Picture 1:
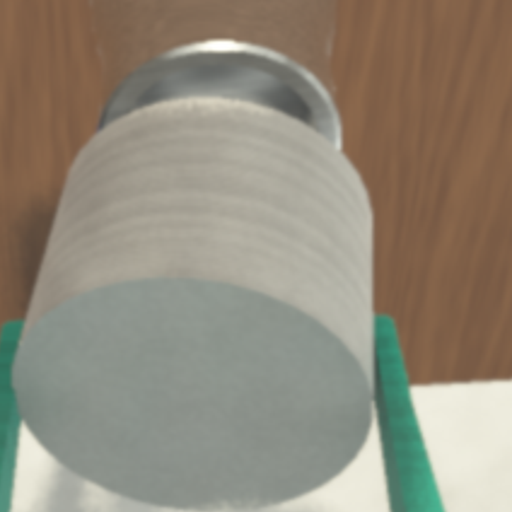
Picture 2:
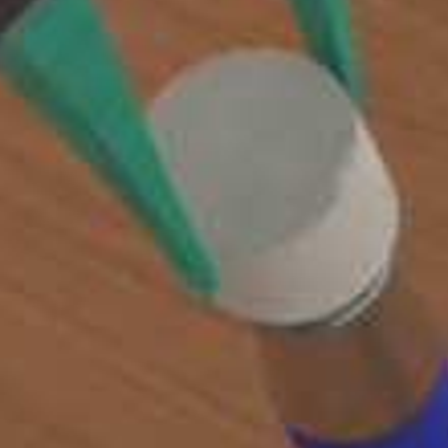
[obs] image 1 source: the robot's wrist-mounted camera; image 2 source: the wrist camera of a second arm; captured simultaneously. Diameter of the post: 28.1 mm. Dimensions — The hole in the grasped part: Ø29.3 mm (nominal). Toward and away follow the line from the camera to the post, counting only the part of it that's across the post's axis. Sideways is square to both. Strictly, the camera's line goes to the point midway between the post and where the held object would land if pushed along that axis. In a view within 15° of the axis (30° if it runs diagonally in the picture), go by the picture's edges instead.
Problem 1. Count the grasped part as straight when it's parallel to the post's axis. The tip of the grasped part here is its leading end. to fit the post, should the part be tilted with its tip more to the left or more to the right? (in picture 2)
left
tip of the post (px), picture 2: (305,255)
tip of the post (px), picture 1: (219,147)
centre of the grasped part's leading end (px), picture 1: (216,220)
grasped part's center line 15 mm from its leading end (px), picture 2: (265,182)
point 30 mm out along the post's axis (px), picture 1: (226,343)
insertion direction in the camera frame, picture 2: [0.05, 0.47, 0.88]
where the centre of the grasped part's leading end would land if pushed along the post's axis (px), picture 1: (214,156)
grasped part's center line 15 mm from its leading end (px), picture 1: (202,322)
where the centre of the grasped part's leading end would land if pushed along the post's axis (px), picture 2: (309,261)
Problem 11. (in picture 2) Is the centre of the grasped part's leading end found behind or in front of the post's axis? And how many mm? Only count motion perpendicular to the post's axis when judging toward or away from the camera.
in front, 1.3 mm
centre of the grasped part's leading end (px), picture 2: (293,226)
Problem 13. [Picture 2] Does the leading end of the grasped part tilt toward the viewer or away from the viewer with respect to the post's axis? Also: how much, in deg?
away, 4°
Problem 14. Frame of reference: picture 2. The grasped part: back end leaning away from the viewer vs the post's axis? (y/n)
no
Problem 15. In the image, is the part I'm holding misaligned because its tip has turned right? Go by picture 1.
Yes
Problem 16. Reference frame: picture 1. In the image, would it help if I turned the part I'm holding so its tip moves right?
No
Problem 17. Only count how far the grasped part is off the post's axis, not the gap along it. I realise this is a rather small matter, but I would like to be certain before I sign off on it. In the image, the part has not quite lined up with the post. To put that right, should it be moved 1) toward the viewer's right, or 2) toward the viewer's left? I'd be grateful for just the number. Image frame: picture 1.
1
